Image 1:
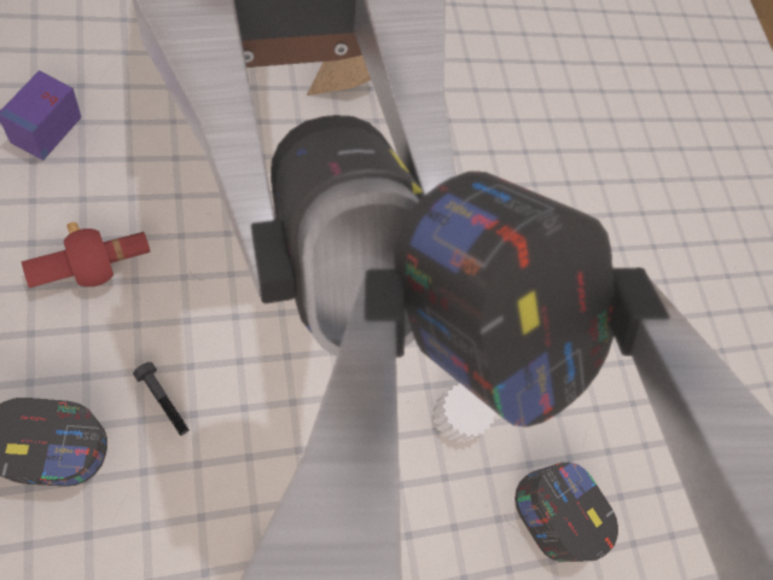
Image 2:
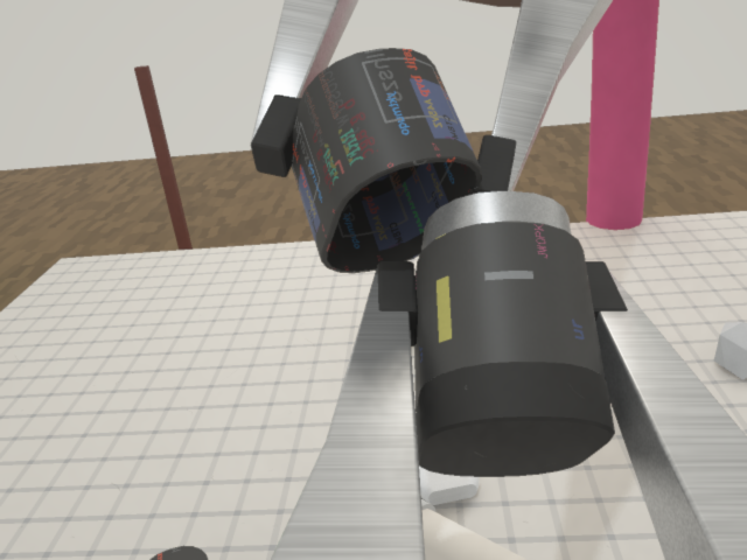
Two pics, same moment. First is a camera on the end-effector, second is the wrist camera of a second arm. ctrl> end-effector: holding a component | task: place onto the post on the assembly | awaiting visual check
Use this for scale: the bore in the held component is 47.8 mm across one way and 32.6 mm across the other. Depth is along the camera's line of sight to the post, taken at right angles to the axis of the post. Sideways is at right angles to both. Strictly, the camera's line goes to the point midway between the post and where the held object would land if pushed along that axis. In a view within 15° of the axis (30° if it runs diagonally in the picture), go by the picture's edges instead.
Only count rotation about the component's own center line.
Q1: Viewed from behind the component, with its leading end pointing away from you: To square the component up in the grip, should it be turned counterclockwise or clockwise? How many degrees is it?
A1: Clockwise, 16°
